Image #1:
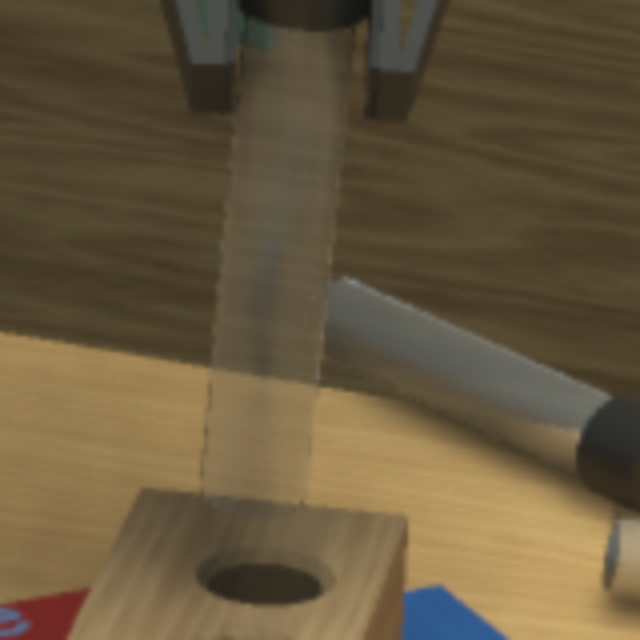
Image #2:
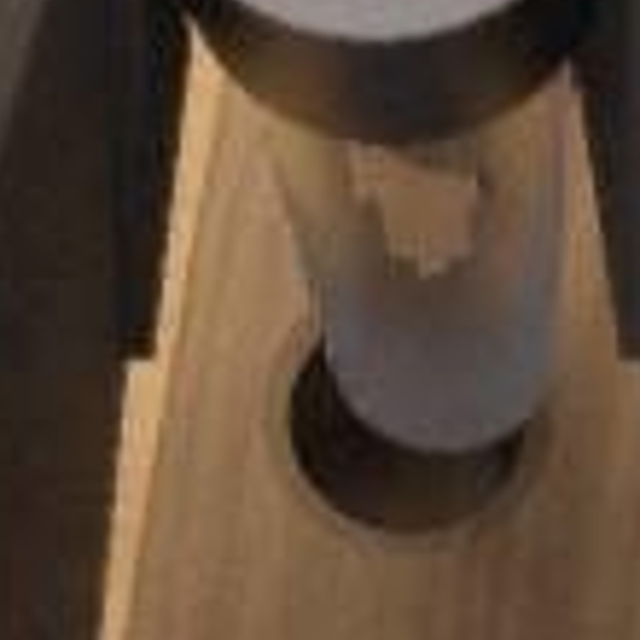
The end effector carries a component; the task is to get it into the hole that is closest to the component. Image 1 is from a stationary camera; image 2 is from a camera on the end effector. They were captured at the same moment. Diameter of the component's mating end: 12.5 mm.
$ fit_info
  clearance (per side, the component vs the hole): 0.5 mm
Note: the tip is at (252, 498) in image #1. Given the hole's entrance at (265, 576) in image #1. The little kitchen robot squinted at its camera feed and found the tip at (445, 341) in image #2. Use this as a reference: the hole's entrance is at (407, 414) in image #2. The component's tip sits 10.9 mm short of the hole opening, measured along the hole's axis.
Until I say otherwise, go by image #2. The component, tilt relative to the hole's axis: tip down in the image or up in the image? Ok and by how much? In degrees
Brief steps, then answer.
Tip at (445, 341)
50 mm back along its center line: (405, 43)
If it were straight, that would be at (475, 88)
The difference has a component of 42.1 px up in the image
At about 25.18 px/mm, that's 42.1 / 25.18 = 1.7 mm
Its back end leans asin(1.7 / 50) = 2° that way, so its tip points down in the image
Answer: Down, 2°
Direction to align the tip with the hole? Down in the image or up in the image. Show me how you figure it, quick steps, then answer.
Tip at (445, 341), hole at (407, 414)
Gap along the axis ≈ 10.9 mm
Pushed straight in, it lands at (440, 377)
Its miss has a component of 38.5 px up in the image
Scale that way ≈ 17.15 px/mm
Offset = 38.5 / 17.15 = 2.2 mm
Answer: Down
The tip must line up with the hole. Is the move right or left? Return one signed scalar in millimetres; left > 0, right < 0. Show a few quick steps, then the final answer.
Tip at (445, 341), hole at (407, 414)
Gap along the axis ≈ 10.9 mm
Pushed straight in, it lands at (440, 377)
Its miss has a component of 32.2 px right
Scale that way ≈ 17.7 px/mm
Offset = 32.2 / 17.7 = 1.8 mm
Answer: 1.8
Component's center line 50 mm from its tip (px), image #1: (292, 100)
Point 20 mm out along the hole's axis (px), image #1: (272, 419)
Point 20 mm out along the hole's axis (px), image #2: (411, 348)
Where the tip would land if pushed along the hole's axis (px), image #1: (248, 583)
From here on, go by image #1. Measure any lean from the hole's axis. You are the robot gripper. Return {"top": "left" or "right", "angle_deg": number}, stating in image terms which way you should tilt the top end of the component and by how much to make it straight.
{"top": "left", "angle_deg": 3}
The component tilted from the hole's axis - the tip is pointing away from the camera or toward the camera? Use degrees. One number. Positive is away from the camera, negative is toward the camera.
2
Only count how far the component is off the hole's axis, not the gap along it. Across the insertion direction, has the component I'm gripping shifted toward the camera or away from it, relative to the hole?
It has shifted toward the camera.
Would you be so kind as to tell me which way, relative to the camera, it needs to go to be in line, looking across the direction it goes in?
Away from the camera
